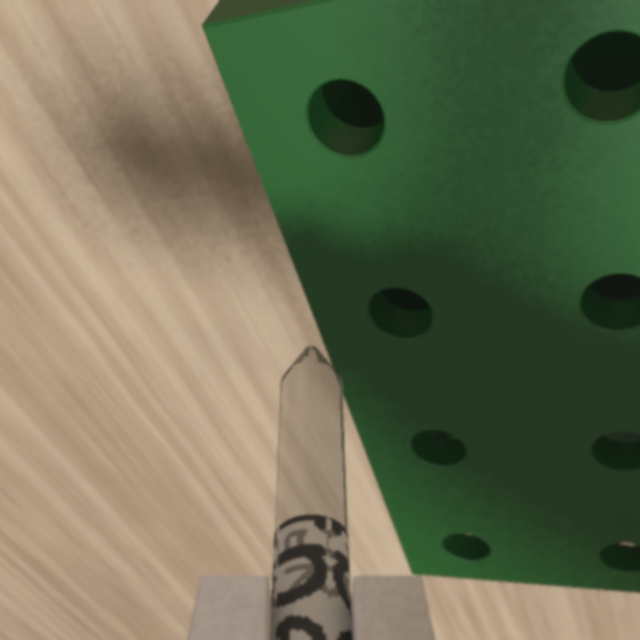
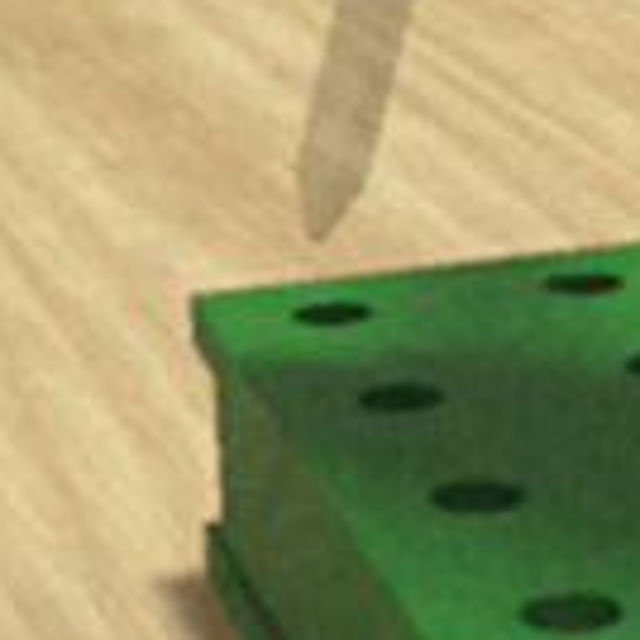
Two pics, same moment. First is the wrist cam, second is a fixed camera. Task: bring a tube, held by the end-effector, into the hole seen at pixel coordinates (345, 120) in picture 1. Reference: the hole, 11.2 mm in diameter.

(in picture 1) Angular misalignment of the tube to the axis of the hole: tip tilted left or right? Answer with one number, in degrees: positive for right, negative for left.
-13

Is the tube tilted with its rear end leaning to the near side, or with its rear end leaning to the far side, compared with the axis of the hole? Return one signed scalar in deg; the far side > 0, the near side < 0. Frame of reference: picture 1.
-13

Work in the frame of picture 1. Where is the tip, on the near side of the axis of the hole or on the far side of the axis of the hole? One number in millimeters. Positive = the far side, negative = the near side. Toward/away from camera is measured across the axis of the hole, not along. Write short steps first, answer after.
Picture 1: tip at (311, 351), hole at (345, 120)
Picture 2: tip at (314, 238), hole at (332, 312)
Let g be the gap along the axis, d the offset away from picture 1's camera, and s the offset to the right in picture 1
s ≈ 8.9 mm
In picture 1 it looks 31.3 mm out along the axis: 0.56 g + 0.83 d - 0.05 s = 31.3
In picture 2 it looks 9.5 mm out along the axis: 0.95 g - 0.29 d - 0.13 s = 9.5
Solving: g = 19.0 mm, d = 25.4 mm
Final answer: 25.4
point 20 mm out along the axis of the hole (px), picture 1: (305, 205)
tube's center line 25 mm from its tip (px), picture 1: (311, 465)
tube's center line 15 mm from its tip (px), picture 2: (343, 124)
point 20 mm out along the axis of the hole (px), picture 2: (325, 171)
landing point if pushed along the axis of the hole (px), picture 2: (320, 380)
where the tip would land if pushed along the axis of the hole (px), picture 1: (343, 272)

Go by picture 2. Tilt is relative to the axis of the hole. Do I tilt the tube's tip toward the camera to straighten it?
No.

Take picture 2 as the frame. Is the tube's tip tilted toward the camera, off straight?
Yes.
